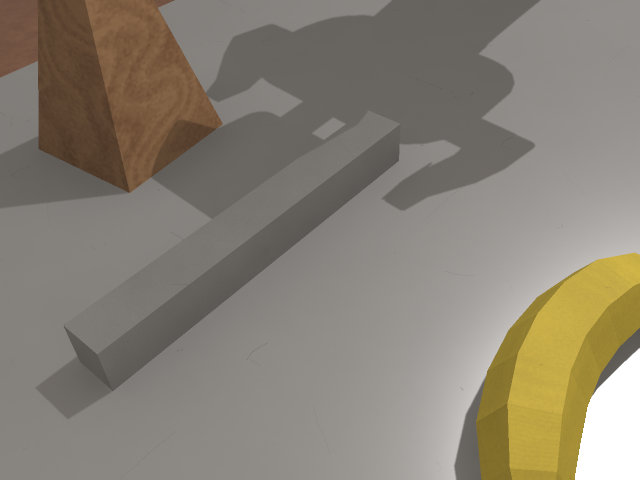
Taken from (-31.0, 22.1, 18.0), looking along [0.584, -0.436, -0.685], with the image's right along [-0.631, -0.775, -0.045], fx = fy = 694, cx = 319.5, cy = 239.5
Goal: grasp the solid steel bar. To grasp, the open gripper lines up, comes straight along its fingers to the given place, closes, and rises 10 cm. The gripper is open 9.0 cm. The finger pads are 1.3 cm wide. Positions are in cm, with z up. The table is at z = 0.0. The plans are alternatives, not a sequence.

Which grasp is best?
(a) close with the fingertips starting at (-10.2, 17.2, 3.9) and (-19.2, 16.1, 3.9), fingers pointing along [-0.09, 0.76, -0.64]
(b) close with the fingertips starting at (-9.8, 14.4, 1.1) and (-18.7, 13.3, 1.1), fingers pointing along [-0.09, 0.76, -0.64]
(b)

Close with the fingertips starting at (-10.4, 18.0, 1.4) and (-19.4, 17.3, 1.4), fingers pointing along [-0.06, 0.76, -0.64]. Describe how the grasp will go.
It's held firmly, and lifts cleanly.

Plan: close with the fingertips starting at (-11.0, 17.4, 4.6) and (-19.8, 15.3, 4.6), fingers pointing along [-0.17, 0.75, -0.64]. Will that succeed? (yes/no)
no

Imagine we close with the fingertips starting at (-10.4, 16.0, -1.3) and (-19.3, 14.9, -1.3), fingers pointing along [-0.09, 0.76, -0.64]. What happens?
A finger hits the table on the way in.
